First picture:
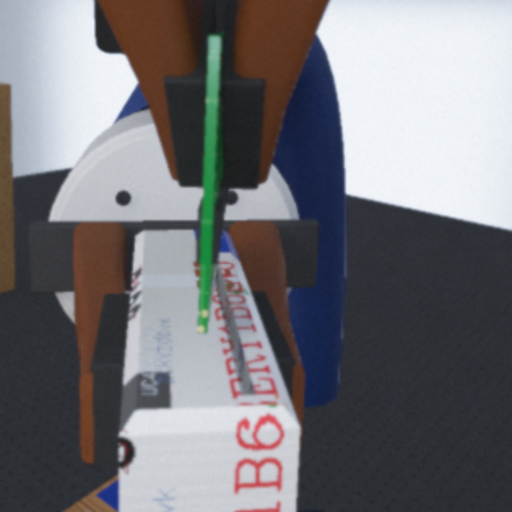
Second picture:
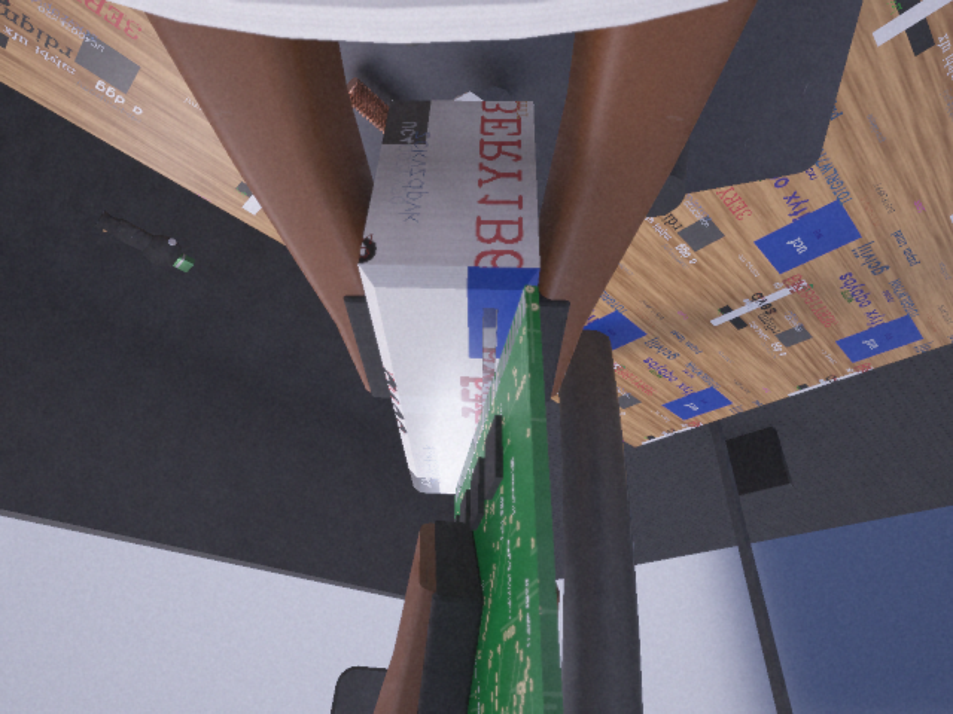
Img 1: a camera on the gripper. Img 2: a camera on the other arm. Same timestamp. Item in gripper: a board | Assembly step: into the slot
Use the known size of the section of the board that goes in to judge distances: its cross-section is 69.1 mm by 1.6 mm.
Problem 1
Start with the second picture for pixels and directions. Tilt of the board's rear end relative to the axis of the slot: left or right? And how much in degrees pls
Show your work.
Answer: Leading end at (484, 415)
30 mm back along its center line: (483, 605)
If it were straight, that would be at (479, 605)
The difference has a component of 4.0 px right
At about 7.12 px/mm, that's 4.0 / 7.12 = 0.6 mm
Its rear end leans asin(0.6 / 30) = 1° that way, so its leading end points left
So: right, 1°

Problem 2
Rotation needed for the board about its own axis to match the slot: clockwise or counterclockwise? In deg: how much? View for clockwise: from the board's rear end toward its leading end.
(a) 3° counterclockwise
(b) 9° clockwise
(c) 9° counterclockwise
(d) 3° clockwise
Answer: c

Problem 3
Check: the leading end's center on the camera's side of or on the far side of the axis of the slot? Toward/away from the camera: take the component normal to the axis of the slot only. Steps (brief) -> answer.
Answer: The second picture: leading end at (484, 415), slot at (487, 423)
The first picture: leading end at (215, 254), slot at (222, 292)
Let g be the gap along the axis, d the offset away from the second picture's camera, and s the offset to the right in the second picture
s ≈ -0.5 mm
In the second picture it looks -1.4 mm out along the axis: 0.89 g + 0.46 d = -1.4
In the first picture it looks 7.7 mm out along the axis: 0.92 g - 0.4 d + 0.05 s = 7.7
Solving: g = 3.8 mm, d = -10.5 mm
So: camera's side

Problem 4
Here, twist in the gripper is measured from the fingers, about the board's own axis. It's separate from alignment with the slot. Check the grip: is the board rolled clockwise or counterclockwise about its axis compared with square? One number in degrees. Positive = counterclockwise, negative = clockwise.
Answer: 0
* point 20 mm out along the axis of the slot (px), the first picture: (225, 192)
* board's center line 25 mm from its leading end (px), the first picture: (220, 136)
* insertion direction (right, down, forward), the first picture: [-0.03, 0.98, 0.18]
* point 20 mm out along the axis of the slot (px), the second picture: (484, 529)
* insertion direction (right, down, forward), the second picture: [0.04, -0.83, 0.56]
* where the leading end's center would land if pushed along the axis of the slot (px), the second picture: (485, 395)
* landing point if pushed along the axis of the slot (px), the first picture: (214, 272)
